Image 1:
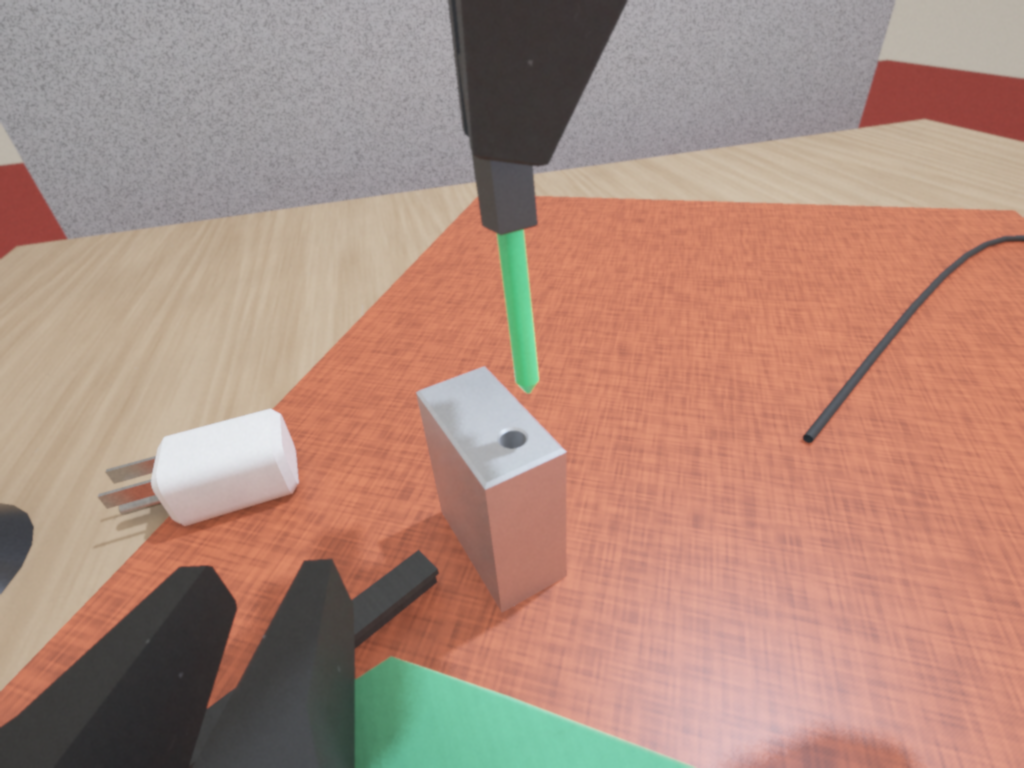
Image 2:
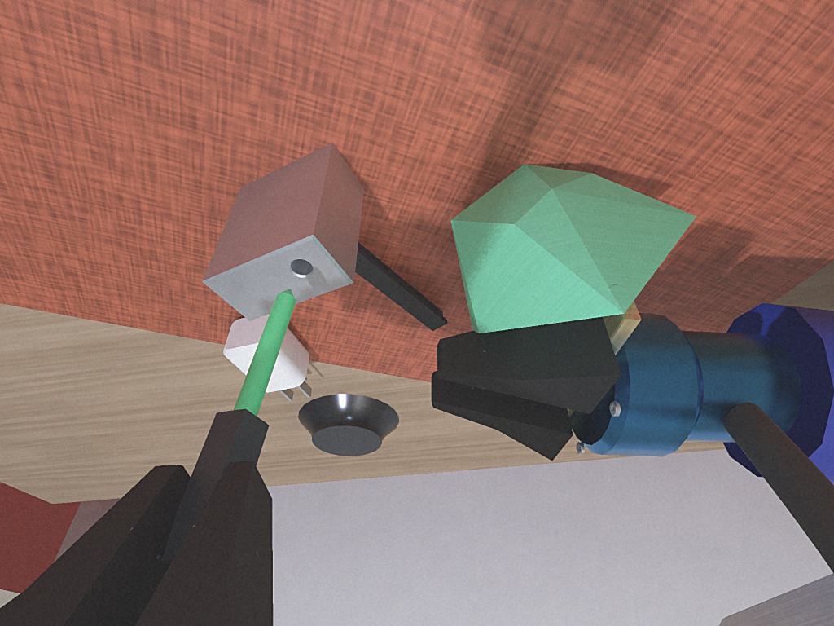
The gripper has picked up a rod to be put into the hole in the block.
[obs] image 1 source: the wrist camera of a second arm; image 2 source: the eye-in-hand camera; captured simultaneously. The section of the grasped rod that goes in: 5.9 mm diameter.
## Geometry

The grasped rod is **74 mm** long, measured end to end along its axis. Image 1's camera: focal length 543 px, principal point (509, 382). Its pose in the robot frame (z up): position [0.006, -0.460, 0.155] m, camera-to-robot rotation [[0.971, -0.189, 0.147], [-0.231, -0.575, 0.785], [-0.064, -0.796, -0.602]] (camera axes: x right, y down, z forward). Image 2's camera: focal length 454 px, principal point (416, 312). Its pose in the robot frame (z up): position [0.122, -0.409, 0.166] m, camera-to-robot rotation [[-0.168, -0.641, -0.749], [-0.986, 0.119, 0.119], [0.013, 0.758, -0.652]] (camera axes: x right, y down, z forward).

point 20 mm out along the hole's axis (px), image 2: (291, 314)

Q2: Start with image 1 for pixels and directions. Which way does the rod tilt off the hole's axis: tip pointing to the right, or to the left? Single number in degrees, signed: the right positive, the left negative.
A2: 3

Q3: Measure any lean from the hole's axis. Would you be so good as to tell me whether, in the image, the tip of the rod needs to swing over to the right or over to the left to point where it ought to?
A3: It needs to swing 3° over to the left.

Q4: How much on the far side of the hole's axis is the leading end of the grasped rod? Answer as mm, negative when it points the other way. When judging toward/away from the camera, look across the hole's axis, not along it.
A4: 0.6
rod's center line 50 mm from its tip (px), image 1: (504, 185)
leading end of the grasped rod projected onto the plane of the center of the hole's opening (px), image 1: (530, 435)
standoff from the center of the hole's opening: 14.6 mm
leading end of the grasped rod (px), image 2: (289, 290)
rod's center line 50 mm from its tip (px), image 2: (231, 451)
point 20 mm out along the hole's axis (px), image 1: (507, 377)
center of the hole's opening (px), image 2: (301, 268)
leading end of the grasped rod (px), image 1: (528, 392)
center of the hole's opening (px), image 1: (512, 437)
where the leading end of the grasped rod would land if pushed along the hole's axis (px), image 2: (297, 257)

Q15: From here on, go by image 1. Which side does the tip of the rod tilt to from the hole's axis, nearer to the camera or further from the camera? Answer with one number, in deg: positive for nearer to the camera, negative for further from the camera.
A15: 6

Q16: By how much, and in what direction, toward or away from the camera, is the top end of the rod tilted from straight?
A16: 6° away from the camera

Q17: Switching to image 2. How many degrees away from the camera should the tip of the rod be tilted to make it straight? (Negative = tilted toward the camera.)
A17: 5°
